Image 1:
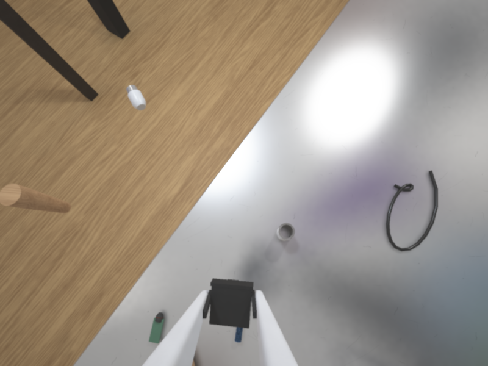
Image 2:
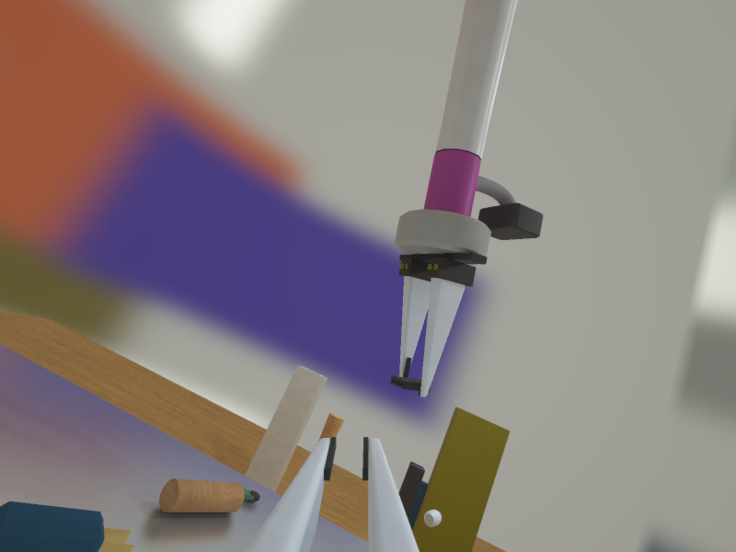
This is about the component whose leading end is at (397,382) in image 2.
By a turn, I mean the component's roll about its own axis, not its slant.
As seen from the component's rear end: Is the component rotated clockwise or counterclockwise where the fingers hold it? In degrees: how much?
5 degrees clockwise

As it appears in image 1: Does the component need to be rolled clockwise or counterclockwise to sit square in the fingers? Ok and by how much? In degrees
5 degrees counterclockwise

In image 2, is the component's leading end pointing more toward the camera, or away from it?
toward
